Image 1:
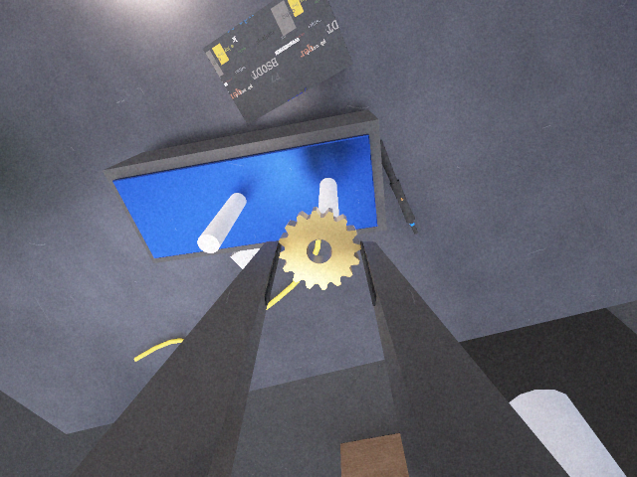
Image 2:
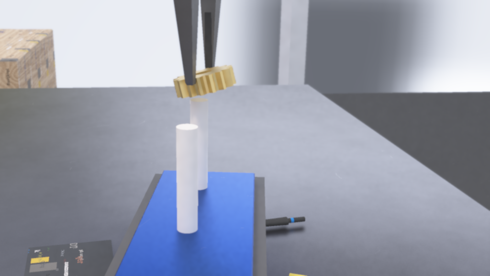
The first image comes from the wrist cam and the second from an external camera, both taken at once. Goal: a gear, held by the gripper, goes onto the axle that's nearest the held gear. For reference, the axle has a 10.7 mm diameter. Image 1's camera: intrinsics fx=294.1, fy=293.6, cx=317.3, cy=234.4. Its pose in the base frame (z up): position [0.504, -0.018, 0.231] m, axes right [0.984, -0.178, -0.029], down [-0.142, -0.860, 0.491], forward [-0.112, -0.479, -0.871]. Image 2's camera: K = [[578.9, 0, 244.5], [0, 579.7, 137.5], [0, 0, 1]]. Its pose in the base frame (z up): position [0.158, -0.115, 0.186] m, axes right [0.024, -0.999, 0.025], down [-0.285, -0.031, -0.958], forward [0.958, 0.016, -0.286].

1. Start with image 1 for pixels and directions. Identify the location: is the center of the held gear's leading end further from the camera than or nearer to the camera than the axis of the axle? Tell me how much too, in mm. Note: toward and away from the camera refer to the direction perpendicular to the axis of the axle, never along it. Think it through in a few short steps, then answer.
Image 1: leading end at [320, 244], axle at [328, 226]
Image 2: leading end at [206, 89], axle at [199, 99]
Let g be the gap along the axis, d the offset away from image 1's camera, and s the offset to the right in image 1
s ≈ -3.8 mm
In image 1 it looks 8.4 mm out along the axis: 0.47 g + 0.88 d + 0.03 s = 8.4
In image 2 it looks 5.9 mm out along the axis: 0.97 g - 0.06 d + 0.21 s = 5.9
Solving: g = 7.3 mm, d = 5.8 mm
Answer: further, 5.8 mm
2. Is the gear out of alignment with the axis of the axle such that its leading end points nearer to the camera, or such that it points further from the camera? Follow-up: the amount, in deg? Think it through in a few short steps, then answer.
Leading end at [320, 244]
10 mm back along its center line: [319, 251]
If it were straight, that would be at [319, 256]
The difference has a component of 4.9 px nearer to the camera
At about 1.96 px/mm, that's 4.9 / 1.96 = 2.5 mm
Its back end leans asin(2.5 / 10) = 14° that way, so its leading end points further from the camera
Answer: further, 14°
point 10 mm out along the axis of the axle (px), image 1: [328, 236]
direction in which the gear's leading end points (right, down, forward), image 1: [0.04, -0.26, 0.97]
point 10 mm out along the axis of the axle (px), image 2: [199, 83]
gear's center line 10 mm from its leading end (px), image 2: [202, 72]
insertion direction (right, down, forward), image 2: [-0.02, 0.96, 0.29]
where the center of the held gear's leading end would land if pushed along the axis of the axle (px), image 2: [206, 101]
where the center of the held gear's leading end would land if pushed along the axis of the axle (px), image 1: [320, 236]
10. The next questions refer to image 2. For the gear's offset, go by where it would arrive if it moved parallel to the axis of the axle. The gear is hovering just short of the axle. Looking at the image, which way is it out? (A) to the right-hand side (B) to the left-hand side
A
